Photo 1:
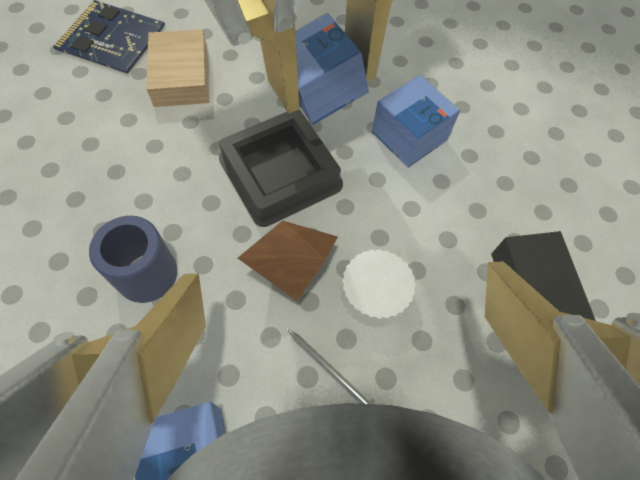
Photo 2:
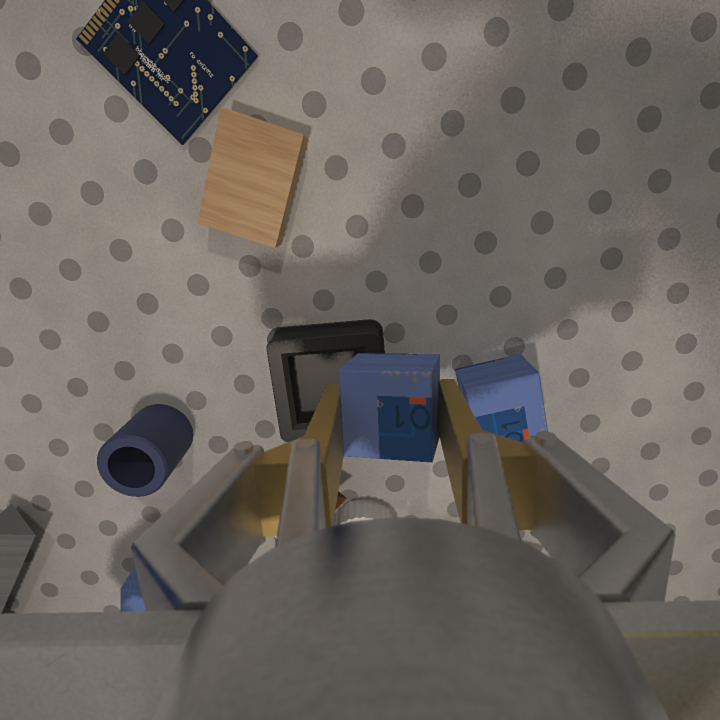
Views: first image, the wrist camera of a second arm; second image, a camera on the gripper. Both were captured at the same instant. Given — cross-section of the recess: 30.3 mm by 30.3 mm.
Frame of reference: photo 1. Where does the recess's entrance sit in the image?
[279, 155]
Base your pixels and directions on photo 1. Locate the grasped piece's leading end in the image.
[326, 89]
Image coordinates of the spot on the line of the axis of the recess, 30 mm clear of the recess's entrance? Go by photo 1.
[276, 114]
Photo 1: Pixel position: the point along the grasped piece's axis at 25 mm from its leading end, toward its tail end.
[313, 48]
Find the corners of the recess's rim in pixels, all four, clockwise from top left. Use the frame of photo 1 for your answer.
[237, 145], [292, 122], [321, 166], [265, 192]
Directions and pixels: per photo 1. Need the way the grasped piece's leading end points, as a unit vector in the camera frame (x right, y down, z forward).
[0.22, 0.40, 0.89]
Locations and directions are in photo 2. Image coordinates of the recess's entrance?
[327, 389]
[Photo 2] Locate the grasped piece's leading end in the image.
[399, 392]
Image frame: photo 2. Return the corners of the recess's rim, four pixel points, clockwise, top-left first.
[286, 358], [361, 351], [367, 419], [296, 425]
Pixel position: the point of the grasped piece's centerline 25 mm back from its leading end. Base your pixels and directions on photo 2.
[385, 416]
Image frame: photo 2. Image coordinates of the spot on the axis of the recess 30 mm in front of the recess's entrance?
[321, 421]
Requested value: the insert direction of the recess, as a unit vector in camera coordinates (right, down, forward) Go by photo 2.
[0.00, -0.30, 0.95]
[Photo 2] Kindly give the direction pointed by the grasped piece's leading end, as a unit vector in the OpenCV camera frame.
[0.24, -0.22, 0.95]
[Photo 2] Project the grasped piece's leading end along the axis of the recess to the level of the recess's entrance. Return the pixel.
[395, 369]
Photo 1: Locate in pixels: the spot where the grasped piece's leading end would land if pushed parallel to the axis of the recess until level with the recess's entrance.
[323, 124]
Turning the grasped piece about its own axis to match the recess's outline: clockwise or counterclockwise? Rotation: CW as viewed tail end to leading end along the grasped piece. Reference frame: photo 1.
Counterclockwise
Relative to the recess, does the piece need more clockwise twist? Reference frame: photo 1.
No.
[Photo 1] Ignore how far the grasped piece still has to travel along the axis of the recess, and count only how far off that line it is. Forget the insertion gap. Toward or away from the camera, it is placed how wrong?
Too far away from the camera
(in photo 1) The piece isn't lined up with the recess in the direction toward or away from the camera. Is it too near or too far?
Too far
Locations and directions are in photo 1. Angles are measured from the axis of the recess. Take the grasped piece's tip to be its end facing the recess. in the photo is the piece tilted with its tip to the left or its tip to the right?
right
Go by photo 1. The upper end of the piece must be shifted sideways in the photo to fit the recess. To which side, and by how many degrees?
Right, 15°
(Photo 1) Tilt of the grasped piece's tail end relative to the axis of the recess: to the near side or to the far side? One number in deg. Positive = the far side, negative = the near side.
-2
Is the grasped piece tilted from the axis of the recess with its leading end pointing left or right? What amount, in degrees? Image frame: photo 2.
Right, 14 degrees
